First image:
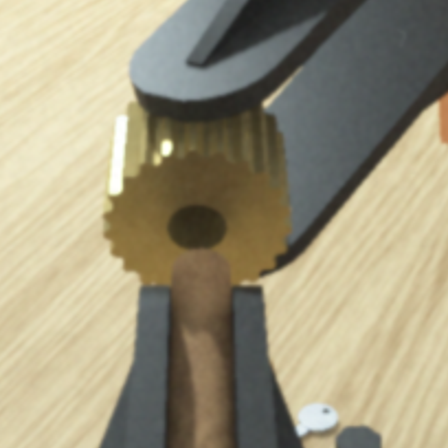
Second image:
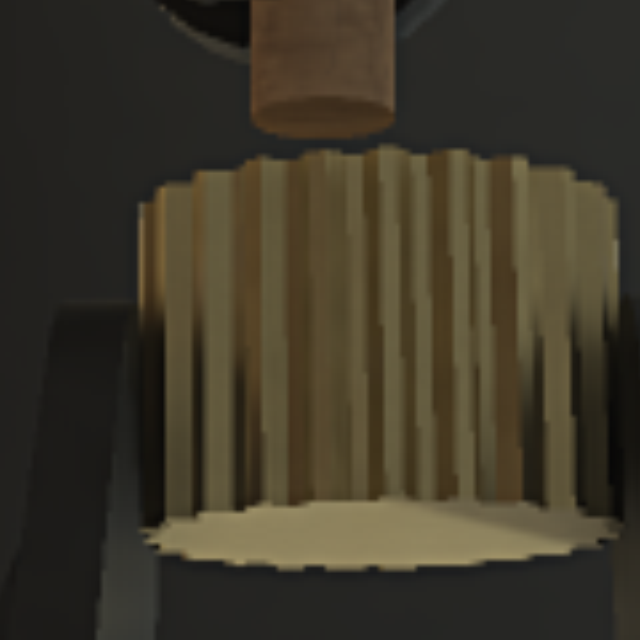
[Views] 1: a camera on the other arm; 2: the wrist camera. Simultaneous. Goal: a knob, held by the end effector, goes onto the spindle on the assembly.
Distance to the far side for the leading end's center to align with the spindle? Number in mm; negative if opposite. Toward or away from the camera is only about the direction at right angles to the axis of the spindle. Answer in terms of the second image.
0.0
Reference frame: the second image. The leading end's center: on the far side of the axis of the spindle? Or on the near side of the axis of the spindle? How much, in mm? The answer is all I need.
0.0 mm
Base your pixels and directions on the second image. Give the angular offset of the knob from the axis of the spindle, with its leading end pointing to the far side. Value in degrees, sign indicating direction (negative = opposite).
0
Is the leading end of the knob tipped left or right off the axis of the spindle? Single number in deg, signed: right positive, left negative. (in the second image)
0
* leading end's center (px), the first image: (196, 228)
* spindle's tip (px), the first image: (201, 271)
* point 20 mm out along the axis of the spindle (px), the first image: (201, 185)
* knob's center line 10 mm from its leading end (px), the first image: (197, 186)
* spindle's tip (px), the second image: (323, 118)
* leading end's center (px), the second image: (377, 216)
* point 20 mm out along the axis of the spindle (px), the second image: (327, 454)
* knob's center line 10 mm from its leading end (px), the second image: (380, 384)
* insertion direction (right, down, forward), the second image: [-0.01, -0.98, 0.21]
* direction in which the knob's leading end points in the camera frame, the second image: [-0.02, -0.98, 0.21]
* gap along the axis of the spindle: 6.0 mm
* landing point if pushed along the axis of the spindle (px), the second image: (375, 117)
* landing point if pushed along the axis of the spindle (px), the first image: (196, 255)
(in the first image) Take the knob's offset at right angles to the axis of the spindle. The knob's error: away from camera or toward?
Toward the camera.
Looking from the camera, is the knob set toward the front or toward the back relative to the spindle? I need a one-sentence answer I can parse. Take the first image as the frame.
It is set toward the front.
